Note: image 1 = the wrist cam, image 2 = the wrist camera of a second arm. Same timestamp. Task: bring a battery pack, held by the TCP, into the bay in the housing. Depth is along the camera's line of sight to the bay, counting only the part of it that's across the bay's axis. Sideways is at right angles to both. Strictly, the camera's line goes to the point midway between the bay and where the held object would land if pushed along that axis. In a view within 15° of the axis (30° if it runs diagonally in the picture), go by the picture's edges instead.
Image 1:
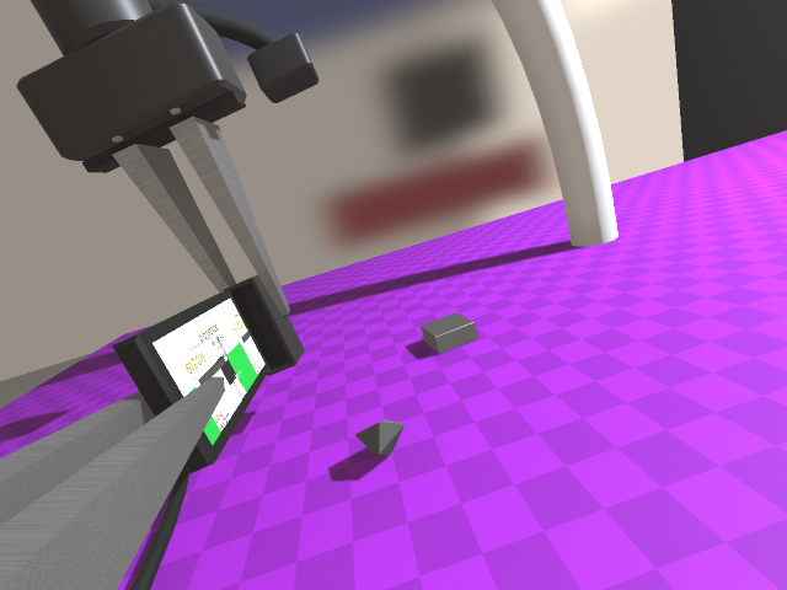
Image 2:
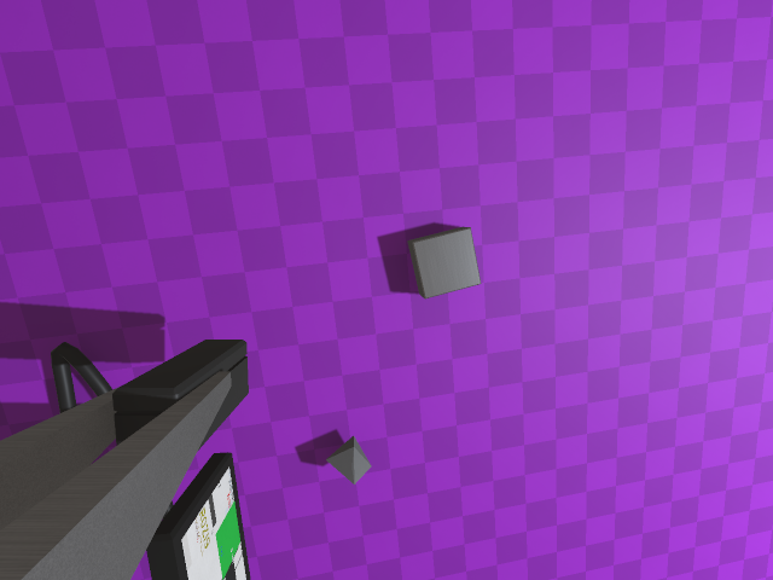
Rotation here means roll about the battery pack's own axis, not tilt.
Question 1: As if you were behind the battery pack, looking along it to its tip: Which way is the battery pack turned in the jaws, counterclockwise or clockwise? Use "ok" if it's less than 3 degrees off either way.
Counterclockwise
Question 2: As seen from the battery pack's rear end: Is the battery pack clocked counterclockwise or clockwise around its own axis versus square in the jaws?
Counterclockwise
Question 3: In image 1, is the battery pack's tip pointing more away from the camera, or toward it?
Away
